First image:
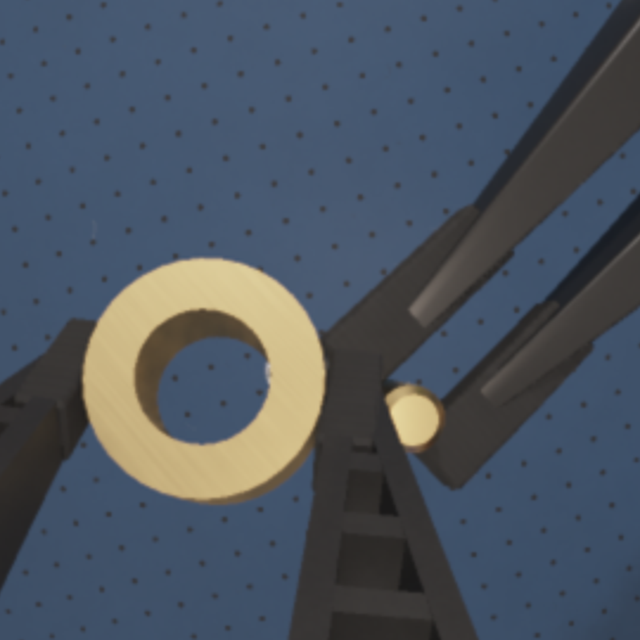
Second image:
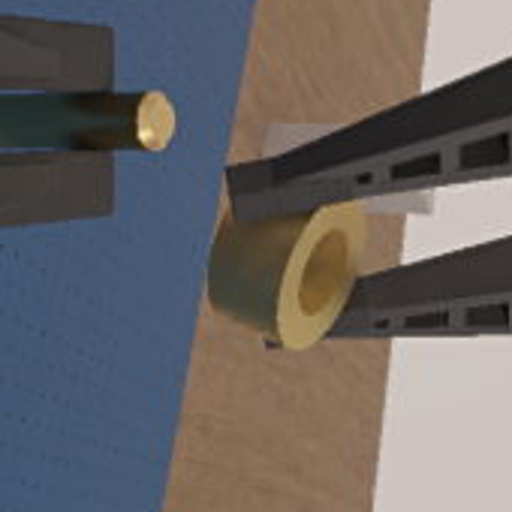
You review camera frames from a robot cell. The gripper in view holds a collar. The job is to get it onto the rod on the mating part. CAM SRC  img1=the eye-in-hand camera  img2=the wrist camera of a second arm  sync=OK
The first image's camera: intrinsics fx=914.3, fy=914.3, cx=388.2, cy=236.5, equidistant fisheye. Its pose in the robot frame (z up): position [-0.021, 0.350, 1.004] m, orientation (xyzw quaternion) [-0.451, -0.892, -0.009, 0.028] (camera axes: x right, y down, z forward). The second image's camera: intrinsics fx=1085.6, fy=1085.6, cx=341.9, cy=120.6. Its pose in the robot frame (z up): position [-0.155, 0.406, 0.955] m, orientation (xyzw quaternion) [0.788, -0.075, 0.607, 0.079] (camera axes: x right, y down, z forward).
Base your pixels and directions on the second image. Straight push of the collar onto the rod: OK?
Not yet. Tilt the collar's tail end 16° up in the image, pivoting on its leading end. Shift the collar 18.5 mm up in the image and 17.5 mm towards the camera. Then push it straight on.

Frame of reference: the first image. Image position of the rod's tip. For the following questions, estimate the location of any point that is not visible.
(413, 420)

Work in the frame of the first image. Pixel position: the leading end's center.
(217, 396)

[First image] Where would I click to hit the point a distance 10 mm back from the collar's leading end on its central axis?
(205, 381)

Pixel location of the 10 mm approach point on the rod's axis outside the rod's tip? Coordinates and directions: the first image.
(433, 428)

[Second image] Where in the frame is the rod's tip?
(162, 121)

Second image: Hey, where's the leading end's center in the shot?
(254, 243)

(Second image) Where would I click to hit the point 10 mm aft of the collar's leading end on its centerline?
(307, 264)

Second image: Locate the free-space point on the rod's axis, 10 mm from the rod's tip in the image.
(220, 121)

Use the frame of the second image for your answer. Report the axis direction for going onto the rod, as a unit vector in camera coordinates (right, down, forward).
[-0.91, 0.00, 0.42]

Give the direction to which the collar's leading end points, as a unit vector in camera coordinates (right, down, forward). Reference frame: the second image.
[-0.85, -0.28, 0.44]

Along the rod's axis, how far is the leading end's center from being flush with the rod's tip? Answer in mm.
6.6 mm

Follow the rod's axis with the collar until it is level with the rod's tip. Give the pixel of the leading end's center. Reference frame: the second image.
(219, 241)

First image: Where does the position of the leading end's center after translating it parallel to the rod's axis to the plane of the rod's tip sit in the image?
(216, 393)
